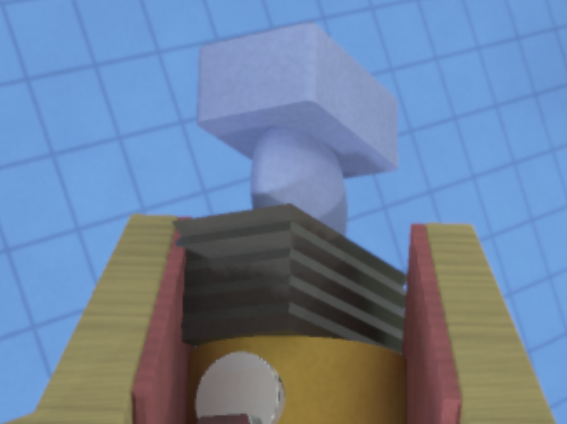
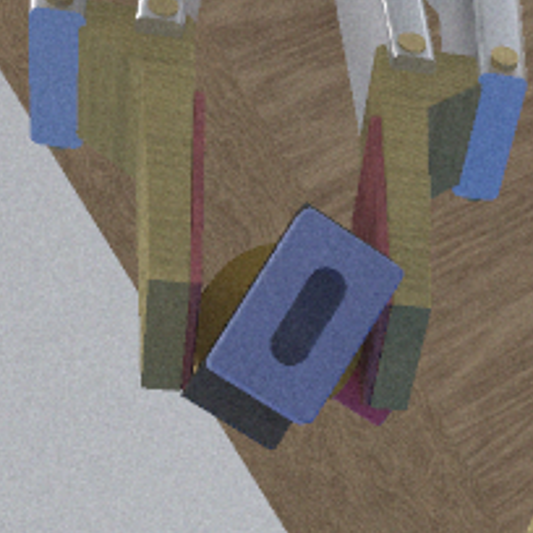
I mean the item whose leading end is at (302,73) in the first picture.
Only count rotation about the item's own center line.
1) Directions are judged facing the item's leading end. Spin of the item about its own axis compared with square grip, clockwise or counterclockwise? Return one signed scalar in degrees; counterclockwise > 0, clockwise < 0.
-28
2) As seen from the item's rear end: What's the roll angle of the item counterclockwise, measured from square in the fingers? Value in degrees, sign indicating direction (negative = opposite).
28
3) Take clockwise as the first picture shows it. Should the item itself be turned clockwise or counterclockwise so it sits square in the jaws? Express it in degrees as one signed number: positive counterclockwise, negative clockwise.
-28
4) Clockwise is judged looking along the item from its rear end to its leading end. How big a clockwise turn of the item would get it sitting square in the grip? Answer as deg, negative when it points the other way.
28
